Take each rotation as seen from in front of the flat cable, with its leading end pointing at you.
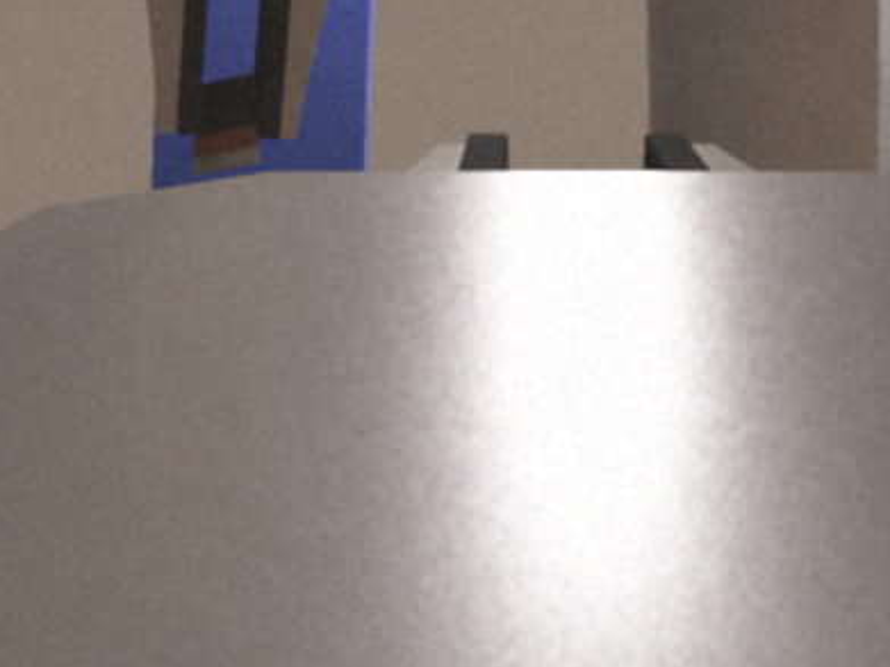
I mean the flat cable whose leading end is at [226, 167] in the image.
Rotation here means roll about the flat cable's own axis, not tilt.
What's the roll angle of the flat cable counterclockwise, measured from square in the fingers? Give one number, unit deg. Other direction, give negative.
24
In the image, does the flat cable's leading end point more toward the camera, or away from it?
Toward
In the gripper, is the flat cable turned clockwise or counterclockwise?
Counterclockwise
